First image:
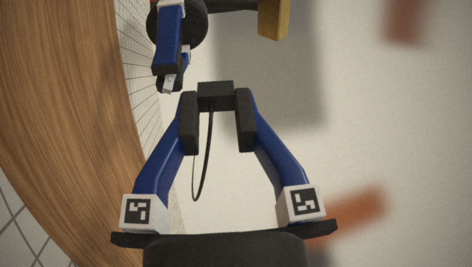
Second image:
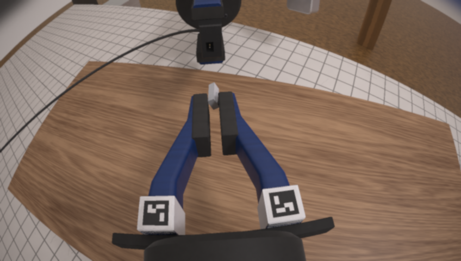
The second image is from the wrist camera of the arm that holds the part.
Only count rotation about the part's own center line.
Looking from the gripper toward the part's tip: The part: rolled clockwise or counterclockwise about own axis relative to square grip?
counterclockwise

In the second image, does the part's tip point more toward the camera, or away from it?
away

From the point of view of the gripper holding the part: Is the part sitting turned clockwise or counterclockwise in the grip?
counterclockwise

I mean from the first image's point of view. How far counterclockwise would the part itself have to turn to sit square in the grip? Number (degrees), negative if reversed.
+25.9

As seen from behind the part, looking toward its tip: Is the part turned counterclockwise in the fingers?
yes
